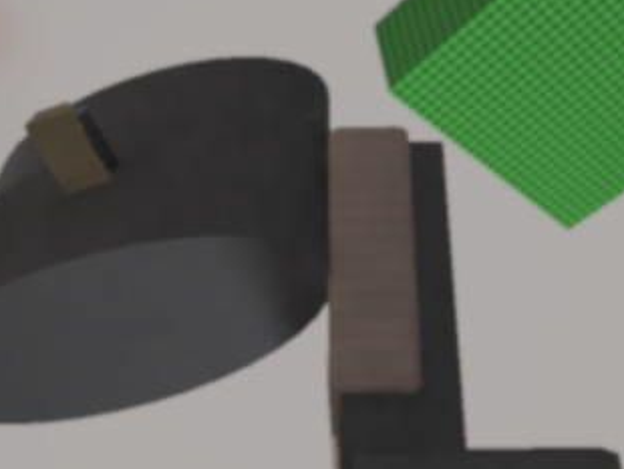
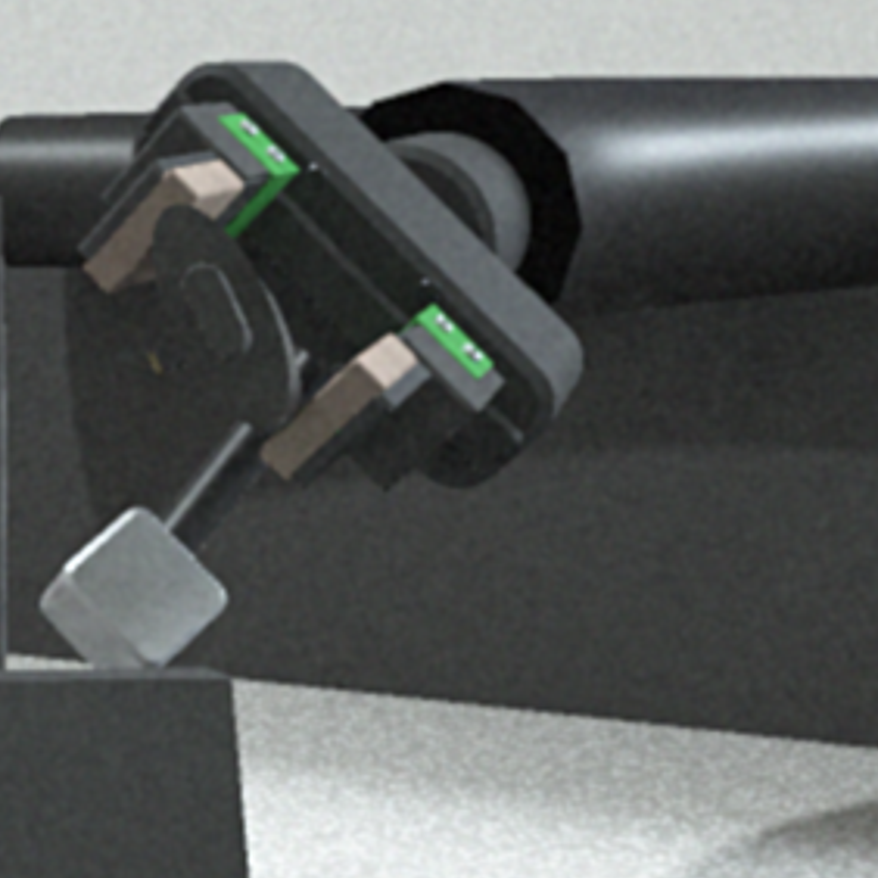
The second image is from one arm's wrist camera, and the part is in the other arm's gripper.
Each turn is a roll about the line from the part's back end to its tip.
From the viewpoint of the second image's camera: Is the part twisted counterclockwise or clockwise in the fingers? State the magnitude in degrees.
19 degrees clockwise
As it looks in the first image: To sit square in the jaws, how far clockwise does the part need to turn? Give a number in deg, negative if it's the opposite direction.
19
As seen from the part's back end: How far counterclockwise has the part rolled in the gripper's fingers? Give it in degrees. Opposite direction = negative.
19
